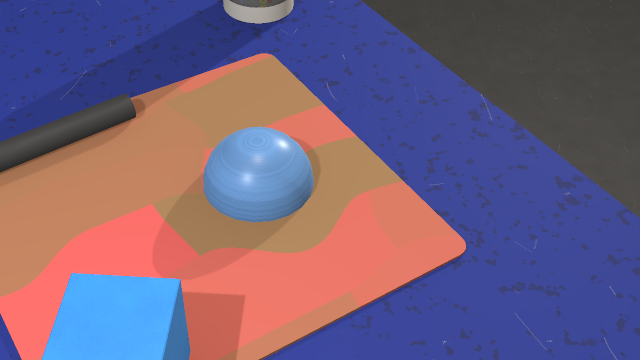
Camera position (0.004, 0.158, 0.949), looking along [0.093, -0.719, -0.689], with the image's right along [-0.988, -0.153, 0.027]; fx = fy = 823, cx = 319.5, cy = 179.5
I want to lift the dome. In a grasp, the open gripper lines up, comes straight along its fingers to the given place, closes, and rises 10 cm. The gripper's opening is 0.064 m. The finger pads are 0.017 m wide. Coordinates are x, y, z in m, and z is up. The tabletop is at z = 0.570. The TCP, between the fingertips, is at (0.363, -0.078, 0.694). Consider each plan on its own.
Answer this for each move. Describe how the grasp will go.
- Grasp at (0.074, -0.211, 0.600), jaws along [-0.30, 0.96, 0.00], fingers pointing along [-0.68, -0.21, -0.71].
A finger hits the dome on the way in.
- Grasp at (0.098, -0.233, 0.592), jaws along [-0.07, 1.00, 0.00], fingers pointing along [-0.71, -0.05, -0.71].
A finger hits the dome on the way in.
